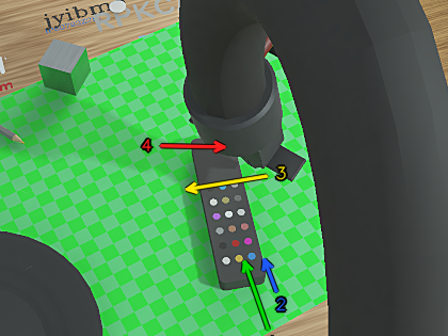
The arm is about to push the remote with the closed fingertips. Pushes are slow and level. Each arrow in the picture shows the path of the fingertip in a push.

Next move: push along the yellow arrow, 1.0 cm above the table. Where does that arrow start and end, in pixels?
From (266, 176) to (187, 189)

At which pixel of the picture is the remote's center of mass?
(226, 208)

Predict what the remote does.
It slides, and turns counterclockwise by about 40° (seen from above).
